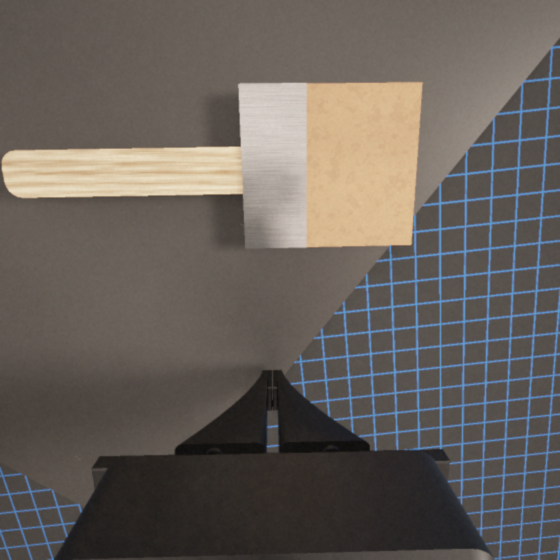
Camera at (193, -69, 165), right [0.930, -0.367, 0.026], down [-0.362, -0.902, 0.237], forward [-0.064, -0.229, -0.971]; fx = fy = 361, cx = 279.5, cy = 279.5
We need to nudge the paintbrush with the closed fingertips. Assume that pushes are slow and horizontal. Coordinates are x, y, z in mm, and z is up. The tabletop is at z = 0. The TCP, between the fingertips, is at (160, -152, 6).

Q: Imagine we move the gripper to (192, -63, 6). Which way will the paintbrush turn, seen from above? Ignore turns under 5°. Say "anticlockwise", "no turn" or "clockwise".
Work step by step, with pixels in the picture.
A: The push goes from (272, 380) to (264, 179).
In the picture, it goes mostly up.
The center of mass is at (262, 171).
The push's line passes through the center of mass.
Pushing up, through the center of mass, slides it with almost no turn.
Answer: no turn
